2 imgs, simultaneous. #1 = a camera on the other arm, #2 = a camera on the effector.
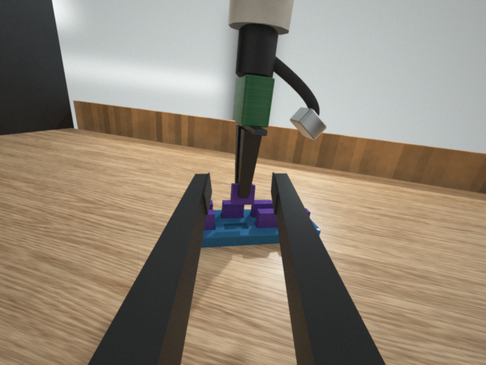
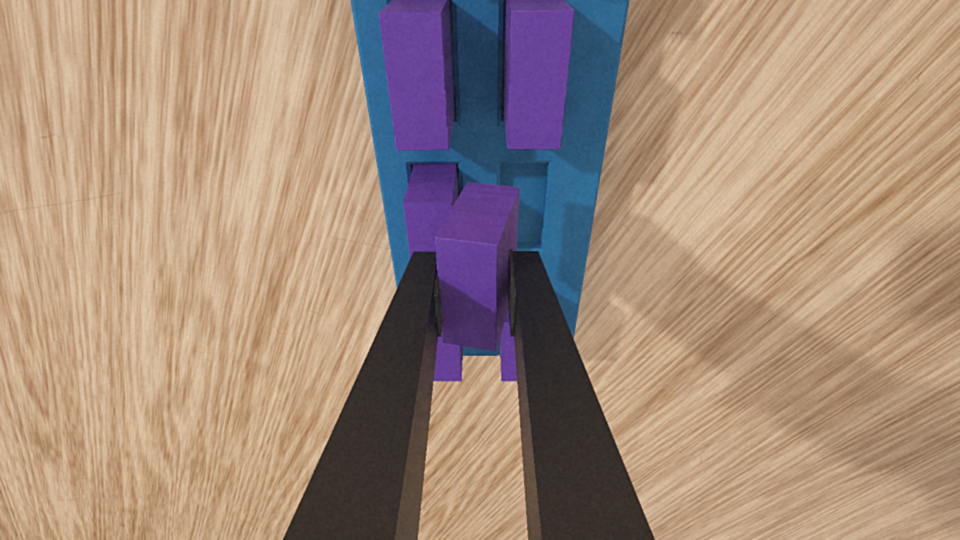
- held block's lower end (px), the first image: (241, 203)
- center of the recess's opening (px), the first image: (235, 225)
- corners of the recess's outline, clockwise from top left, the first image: (223, 222), (245, 222), (248, 228), (224, 229)
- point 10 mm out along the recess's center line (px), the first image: (236, 219)
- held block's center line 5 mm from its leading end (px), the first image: (242, 200)
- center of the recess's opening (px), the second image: (522, 210)
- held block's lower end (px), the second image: (492, 236)
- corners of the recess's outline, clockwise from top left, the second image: (500, 164), (549, 164), (541, 250), (498, 250)
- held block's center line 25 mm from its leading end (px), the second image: (470, 291)
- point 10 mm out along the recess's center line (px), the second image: (524, 225)
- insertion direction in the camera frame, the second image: [0.01, -0.61, 0.79]
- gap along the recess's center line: 29.2 mm
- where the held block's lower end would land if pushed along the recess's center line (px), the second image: (491, 187)
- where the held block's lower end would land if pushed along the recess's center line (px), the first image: (240, 221)
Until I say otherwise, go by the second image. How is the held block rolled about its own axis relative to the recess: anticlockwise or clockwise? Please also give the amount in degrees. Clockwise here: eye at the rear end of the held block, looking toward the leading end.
0.0°
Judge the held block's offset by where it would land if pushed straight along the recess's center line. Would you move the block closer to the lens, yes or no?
No
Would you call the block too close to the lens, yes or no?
Yes
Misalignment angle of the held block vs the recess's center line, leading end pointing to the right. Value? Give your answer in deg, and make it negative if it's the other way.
+12.9
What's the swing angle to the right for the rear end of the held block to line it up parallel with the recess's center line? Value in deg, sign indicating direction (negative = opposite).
+12.9
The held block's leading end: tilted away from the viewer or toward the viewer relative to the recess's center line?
away
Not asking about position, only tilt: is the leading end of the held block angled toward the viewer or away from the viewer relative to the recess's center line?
away
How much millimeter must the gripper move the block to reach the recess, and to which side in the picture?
9.7 mm to the right
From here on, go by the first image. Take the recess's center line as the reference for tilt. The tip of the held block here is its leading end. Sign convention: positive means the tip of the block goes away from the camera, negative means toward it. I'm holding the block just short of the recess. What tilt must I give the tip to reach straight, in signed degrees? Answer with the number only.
13.0
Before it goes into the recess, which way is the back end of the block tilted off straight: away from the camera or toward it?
The back end is tilted 13.0° away from the camera.
